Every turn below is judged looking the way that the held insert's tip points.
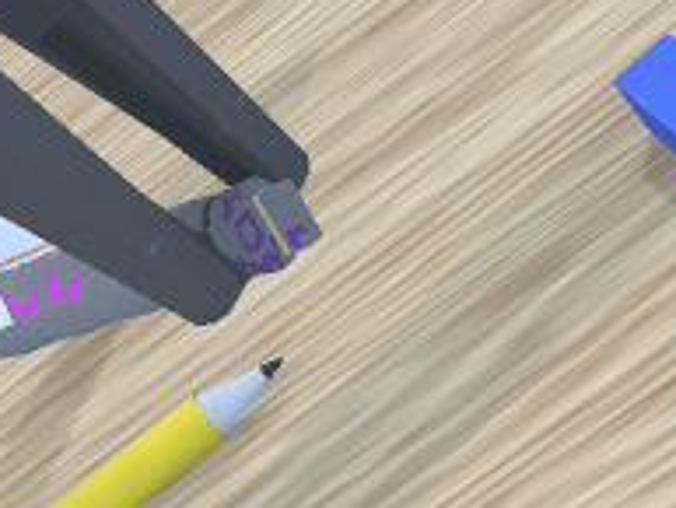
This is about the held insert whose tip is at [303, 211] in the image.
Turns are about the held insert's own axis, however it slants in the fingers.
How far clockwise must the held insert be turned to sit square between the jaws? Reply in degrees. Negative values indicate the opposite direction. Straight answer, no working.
+17
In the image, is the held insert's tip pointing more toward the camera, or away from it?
toward
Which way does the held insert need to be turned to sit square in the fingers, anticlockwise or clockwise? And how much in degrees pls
17° clockwise
